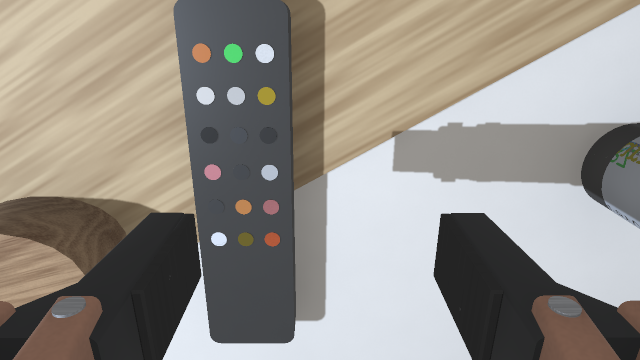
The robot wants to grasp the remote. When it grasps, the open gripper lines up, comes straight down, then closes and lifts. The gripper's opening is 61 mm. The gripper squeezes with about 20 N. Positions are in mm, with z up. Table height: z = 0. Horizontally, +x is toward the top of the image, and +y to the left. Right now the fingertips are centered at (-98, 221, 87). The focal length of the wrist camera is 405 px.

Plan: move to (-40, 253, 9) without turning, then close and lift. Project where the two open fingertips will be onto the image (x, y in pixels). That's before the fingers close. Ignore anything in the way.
(155, 10) and (314, 11)

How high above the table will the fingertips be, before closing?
9 mm

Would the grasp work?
Yes.
